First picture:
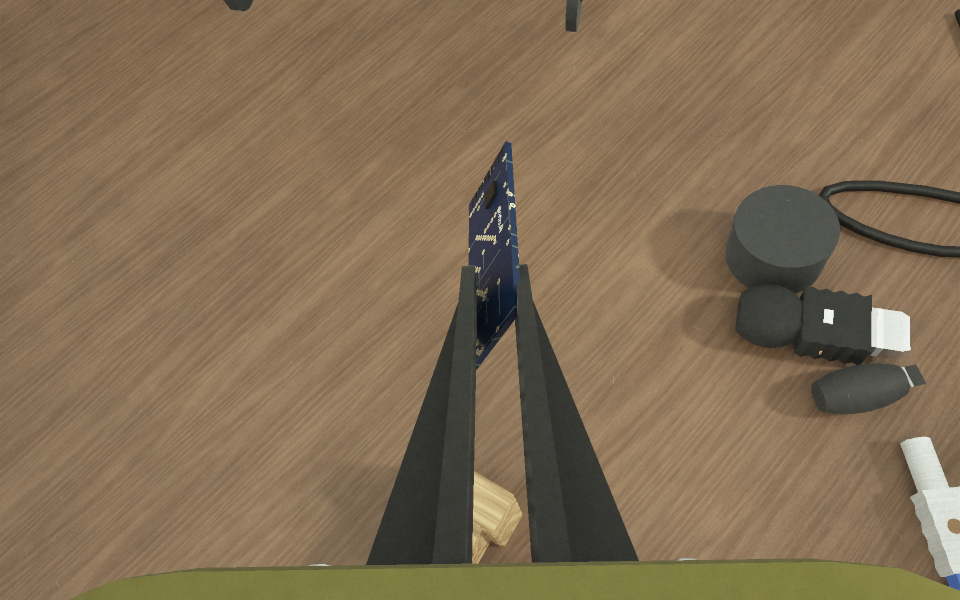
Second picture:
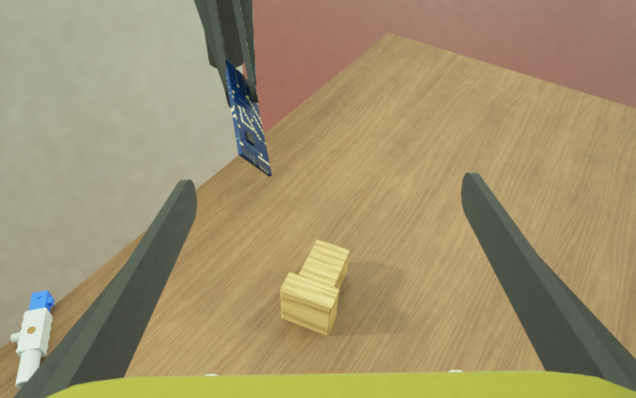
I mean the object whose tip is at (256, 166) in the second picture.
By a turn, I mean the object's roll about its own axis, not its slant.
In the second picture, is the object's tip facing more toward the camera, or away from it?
toward
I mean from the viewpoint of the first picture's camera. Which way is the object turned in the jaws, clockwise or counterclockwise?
clockwise
